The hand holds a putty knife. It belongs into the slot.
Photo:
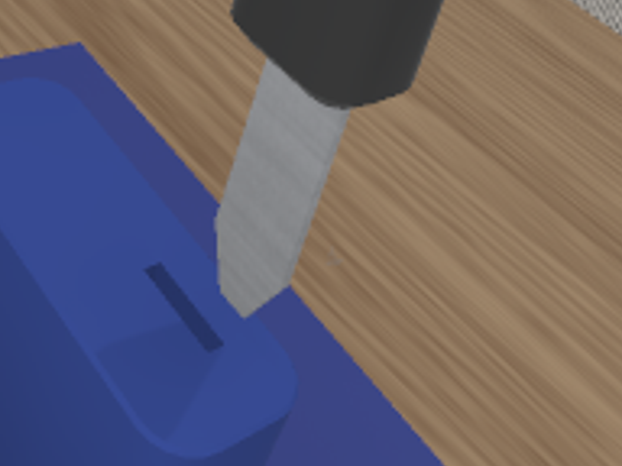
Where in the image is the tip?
(233, 303)

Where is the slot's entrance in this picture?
(183, 306)

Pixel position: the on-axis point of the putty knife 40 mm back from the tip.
(329, 19)

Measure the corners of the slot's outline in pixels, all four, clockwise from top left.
(143, 269), (160, 262), (224, 344), (207, 352)

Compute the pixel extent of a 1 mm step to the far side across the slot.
6.5

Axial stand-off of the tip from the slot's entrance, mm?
2.1 mm

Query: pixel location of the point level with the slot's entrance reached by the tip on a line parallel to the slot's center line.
(228, 317)

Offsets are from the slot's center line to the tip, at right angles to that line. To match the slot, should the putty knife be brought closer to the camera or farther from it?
Closer

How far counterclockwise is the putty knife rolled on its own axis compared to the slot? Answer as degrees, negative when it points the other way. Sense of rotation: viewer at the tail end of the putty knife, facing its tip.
0

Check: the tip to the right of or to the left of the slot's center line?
Right

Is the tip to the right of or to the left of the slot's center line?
Right

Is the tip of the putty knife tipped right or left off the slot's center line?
Right

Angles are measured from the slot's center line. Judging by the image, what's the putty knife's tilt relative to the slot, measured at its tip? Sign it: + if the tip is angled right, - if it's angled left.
4°
